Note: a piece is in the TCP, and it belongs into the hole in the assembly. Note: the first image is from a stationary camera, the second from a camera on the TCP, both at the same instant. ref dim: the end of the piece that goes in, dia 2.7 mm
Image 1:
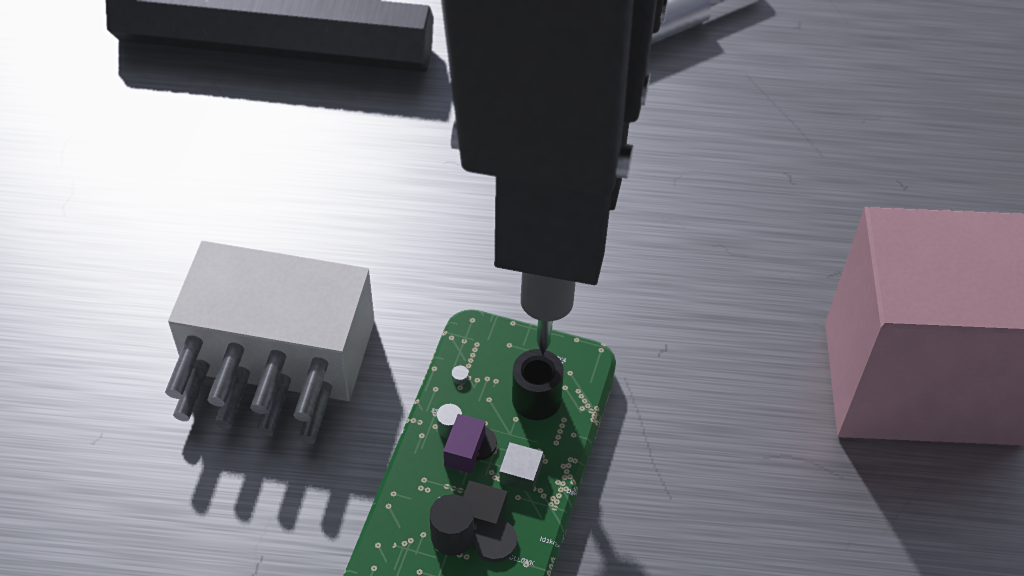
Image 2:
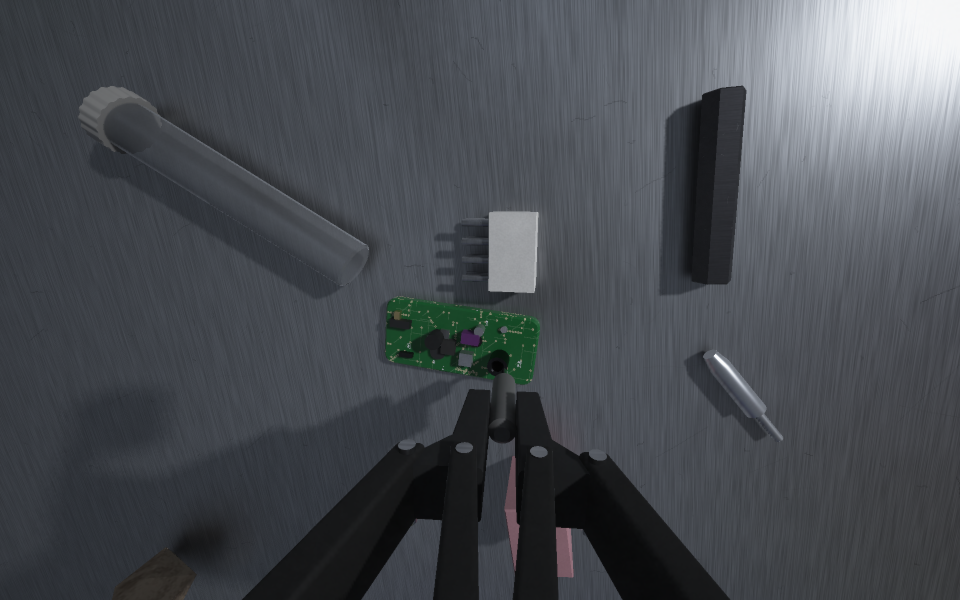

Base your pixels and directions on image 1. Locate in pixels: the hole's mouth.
[538, 370]
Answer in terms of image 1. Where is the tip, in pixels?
[542, 354]
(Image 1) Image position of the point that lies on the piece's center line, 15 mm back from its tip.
[547, 299]
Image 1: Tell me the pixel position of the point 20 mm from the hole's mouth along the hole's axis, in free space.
[541, 305]
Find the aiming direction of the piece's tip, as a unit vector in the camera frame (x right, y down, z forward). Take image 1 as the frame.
[-0.03, 0.67, 0.75]
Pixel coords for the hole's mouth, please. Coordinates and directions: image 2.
[497, 367]
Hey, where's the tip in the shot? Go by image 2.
[504, 368]
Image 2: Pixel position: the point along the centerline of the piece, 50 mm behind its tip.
[502, 434]
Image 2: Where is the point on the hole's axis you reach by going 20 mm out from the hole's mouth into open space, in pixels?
[490, 388]
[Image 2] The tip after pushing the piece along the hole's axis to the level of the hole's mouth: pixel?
[504, 368]
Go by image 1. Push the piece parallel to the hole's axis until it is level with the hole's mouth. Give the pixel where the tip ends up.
[542, 355]
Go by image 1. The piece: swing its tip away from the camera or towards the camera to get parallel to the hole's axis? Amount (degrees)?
away, 5.8°
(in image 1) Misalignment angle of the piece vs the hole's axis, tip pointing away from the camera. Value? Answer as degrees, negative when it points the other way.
-5.8
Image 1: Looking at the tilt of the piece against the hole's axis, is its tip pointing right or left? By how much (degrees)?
left, 0.8°
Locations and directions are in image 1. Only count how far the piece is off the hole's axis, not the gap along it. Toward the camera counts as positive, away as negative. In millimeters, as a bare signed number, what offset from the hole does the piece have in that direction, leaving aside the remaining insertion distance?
-3
